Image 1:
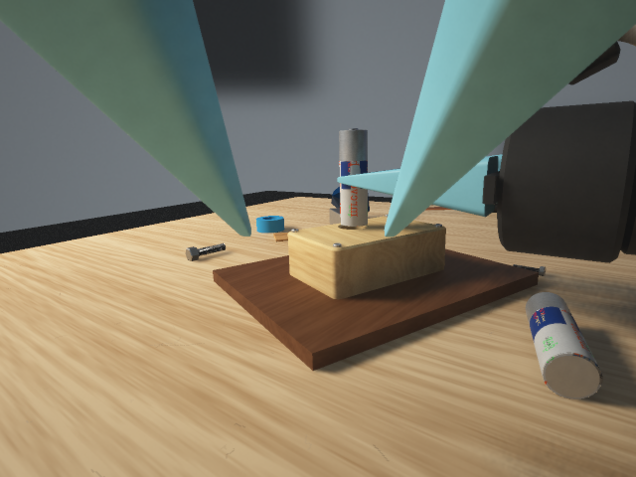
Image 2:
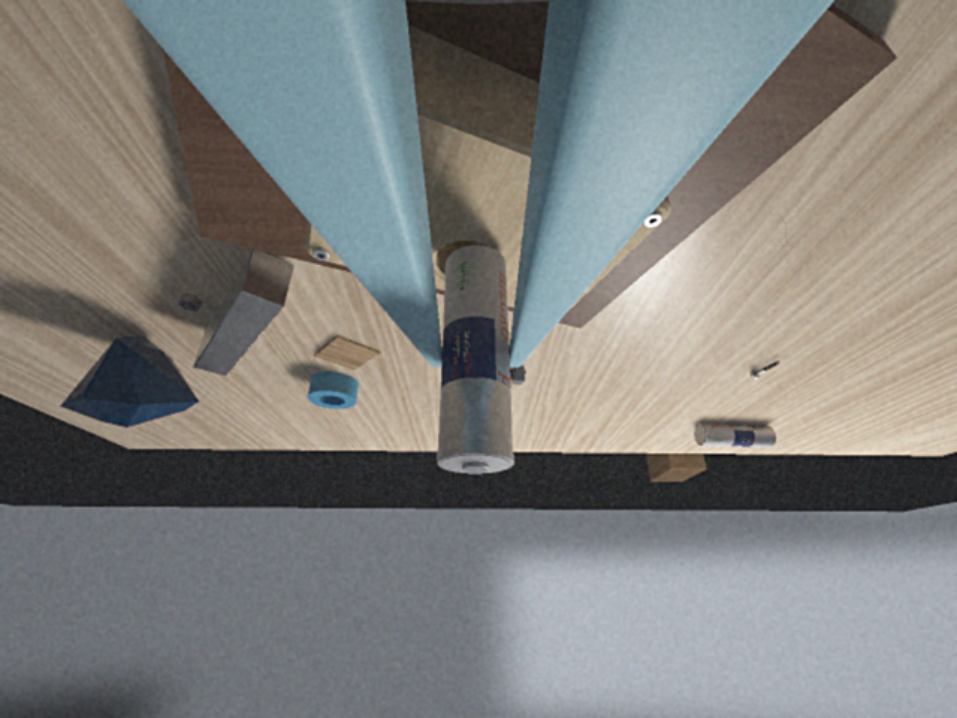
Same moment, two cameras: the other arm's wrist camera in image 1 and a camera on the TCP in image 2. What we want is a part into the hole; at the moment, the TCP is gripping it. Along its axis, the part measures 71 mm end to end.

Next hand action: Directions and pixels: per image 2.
Move the part 3.6 mm left and 3.1 mm away from the camera. Then slide it straight in.
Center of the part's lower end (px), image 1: [354, 224]
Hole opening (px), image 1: [353, 226]
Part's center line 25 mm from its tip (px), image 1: [353, 191]
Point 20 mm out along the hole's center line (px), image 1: [352, 201]
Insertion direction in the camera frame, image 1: [0.03, 0.97, 0.23]
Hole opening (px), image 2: [465, 265]
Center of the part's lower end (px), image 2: [476, 265]
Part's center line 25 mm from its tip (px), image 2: [475, 326]
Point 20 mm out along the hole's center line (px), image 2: [465, 311]
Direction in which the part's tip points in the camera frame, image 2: [0.00, -0.89, 0.45]
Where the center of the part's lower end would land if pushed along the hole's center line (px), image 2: [476, 259]
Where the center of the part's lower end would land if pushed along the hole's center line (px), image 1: [354, 227]
